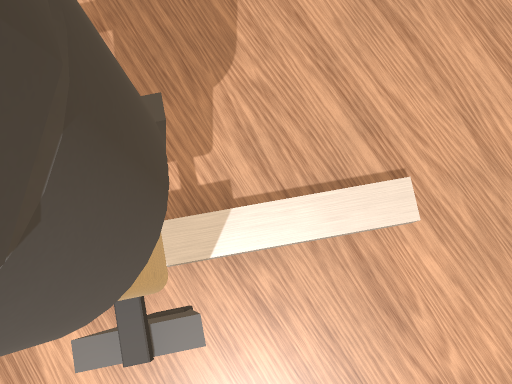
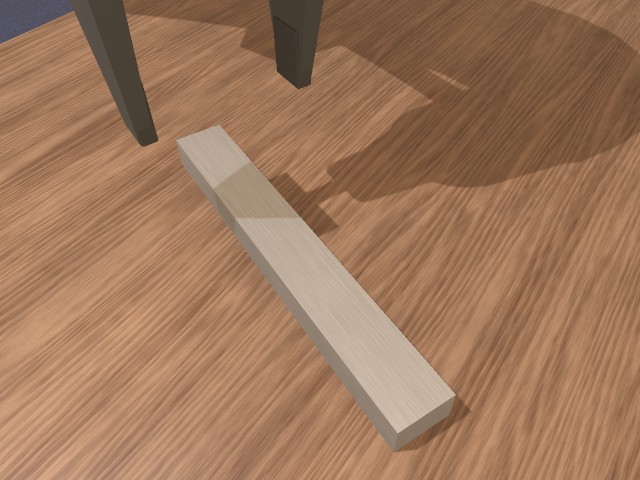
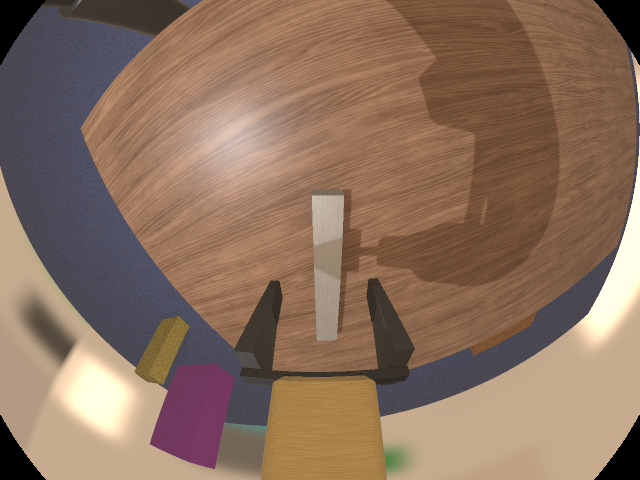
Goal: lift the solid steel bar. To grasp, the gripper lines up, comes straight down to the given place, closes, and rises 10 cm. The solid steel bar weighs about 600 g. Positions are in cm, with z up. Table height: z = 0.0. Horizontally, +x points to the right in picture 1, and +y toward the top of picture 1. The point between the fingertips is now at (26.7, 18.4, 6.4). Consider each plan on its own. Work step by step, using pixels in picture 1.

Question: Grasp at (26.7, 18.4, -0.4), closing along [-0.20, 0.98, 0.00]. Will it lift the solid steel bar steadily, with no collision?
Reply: Open fingertips: (174, 198) and (192, 301)
Their height above the table: -0.4 cm
Way in: a finger hits the table at (187, 192).
Answer: No

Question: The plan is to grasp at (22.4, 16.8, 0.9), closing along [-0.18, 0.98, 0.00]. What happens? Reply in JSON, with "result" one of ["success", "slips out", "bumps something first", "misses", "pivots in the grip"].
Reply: Open fingertips: (94, 220) and (109, 330)
Their height above the table: 0.9 cm
Way in: clear.
The fingers overlap it by 0.7 cm from their tips.
Width at the pads: 2.5 cm
Once gripped, the pads press on it head-on.
Weight: about 600 g
Center of mass: (250, 229), 8.9 cm horizontally from the middle of where it's gripped
That's more twist than the pads can resist.
Answer: {"result": "pivots in the grip"}
